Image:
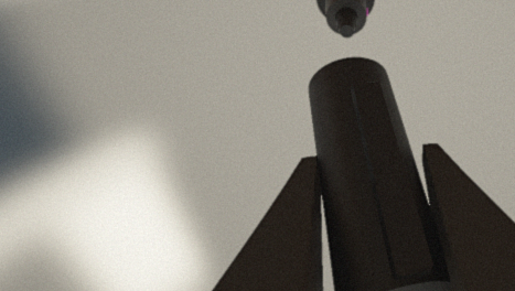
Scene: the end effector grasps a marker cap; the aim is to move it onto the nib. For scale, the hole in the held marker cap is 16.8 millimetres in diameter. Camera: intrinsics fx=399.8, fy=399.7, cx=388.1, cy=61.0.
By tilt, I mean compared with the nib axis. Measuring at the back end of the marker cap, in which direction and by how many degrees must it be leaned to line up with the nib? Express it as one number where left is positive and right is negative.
+8°

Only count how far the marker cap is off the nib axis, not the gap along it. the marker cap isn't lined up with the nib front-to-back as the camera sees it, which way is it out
forward, toward the camera

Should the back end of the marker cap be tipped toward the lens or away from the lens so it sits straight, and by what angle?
Toward the lens, 14°

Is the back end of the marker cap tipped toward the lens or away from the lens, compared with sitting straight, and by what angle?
Away from the lens, 14°
